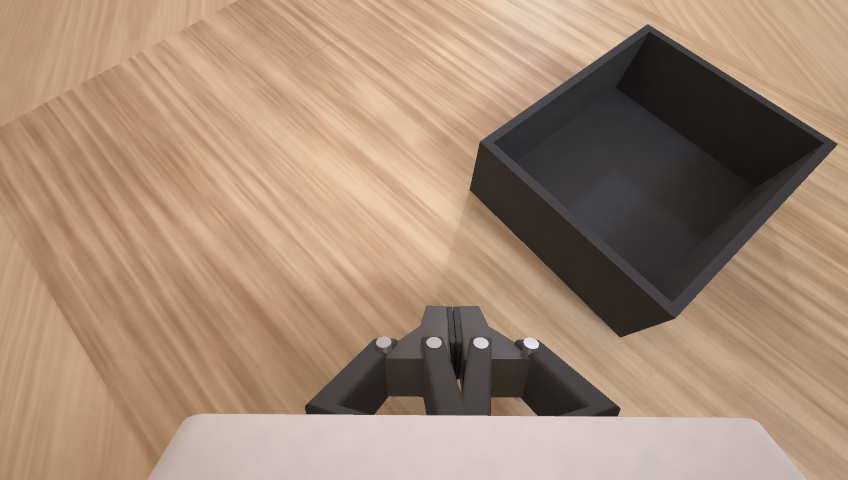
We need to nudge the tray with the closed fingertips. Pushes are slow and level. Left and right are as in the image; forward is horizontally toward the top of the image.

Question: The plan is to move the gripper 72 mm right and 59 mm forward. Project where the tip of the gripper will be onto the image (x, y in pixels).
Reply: [615, 186]

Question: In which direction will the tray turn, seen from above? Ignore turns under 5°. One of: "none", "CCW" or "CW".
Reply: none
